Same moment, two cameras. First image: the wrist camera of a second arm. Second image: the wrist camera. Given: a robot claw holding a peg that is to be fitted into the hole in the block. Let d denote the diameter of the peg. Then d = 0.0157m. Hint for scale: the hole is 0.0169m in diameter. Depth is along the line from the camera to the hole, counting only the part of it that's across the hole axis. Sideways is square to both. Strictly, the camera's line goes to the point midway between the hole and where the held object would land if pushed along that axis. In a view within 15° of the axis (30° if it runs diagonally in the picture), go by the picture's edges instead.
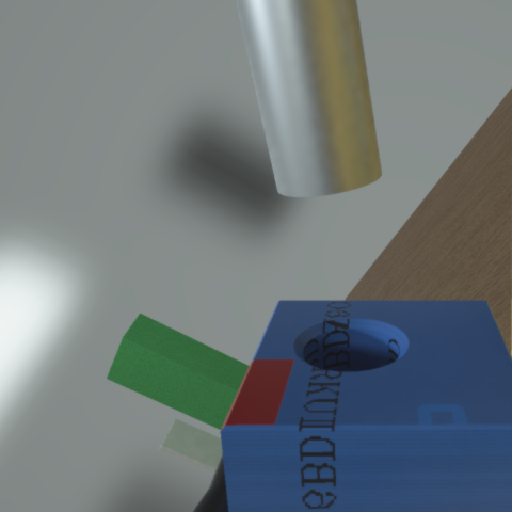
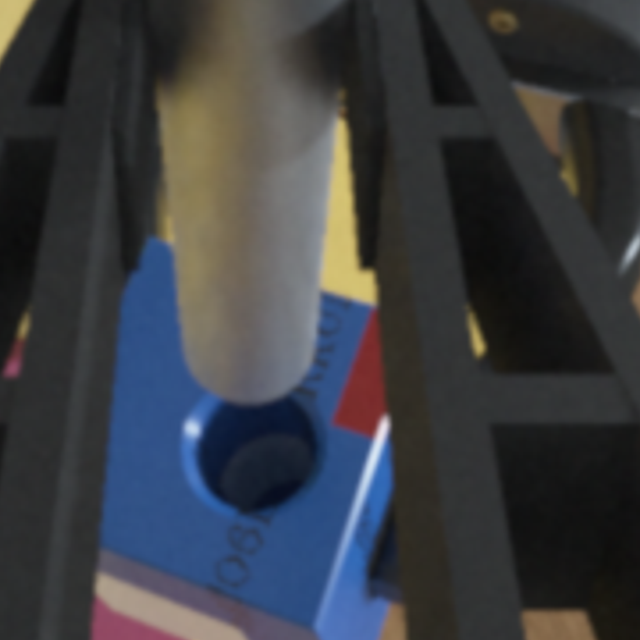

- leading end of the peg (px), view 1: (330, 181)
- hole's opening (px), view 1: (351, 342)
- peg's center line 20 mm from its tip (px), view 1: (304, 39)
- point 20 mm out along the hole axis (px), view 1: (349, 231)
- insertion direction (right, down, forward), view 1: [-0.01, 0.95, 0.32]
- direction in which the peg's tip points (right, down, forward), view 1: [0.13, 0.92, 0.37]
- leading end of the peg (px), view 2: (248, 338)
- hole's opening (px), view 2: (254, 444)
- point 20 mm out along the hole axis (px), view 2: (229, 390)
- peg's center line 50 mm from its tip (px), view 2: (248, 114)
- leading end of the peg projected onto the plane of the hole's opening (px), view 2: (282, 423)
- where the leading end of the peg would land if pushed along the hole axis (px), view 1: (334, 353)

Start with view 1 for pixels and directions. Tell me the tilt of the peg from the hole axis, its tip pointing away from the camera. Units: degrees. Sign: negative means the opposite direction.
3

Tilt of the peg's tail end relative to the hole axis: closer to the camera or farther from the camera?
closer

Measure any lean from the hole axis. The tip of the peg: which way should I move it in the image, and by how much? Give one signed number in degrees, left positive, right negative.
9°

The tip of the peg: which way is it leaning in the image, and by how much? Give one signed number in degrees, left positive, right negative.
-9°

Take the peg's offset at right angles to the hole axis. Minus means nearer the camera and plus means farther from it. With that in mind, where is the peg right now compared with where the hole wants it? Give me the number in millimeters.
-4 mm

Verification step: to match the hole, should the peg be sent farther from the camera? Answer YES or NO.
YES

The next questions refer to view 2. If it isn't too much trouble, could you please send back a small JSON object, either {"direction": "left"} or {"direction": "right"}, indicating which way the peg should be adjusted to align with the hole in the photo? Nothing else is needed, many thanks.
{"direction": "left"}

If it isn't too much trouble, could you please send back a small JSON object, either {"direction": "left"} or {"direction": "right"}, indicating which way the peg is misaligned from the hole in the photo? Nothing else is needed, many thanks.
{"direction": "right"}
